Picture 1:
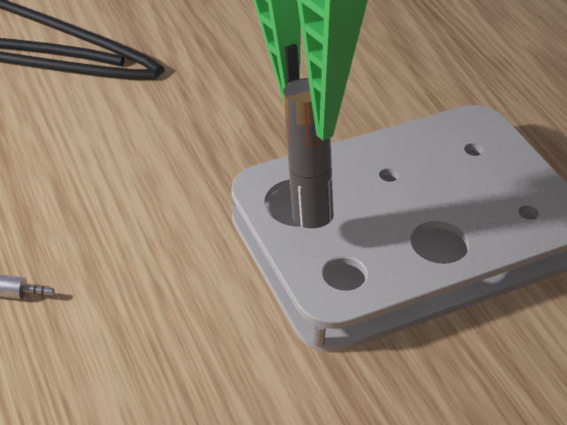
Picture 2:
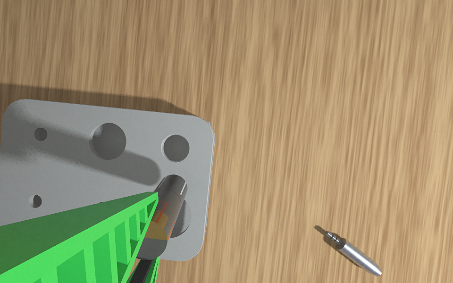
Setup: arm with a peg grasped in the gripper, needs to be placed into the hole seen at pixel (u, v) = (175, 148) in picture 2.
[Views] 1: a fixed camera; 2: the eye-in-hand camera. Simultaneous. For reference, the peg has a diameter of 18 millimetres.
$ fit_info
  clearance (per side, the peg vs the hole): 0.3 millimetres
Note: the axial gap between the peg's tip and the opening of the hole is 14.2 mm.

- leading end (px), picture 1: [313, 215]
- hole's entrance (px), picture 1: [344, 273]
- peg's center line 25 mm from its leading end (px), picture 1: [310, 168]
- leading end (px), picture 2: [173, 188]
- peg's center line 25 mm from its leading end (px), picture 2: [165, 203]
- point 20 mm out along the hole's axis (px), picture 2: [168, 149]
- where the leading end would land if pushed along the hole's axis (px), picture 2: [177, 184]
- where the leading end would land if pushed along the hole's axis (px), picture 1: [311, 237]
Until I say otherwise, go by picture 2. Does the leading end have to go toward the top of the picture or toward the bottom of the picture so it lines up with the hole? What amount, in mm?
25 mm up
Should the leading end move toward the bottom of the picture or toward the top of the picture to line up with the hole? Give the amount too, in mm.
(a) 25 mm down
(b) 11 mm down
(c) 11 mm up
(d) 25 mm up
d
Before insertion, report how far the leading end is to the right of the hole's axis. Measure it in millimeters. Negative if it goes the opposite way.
2
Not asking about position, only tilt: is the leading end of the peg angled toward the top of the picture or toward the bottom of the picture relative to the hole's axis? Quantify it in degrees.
8° up
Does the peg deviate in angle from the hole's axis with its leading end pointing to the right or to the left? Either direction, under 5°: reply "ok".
ok
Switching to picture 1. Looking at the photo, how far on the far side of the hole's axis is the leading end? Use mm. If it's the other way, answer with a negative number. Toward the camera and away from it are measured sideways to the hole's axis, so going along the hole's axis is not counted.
19
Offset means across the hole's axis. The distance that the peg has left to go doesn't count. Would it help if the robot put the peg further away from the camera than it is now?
No
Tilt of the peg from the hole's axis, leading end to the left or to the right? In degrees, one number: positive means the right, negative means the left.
6
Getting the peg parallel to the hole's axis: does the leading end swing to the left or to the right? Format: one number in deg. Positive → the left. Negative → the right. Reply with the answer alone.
6
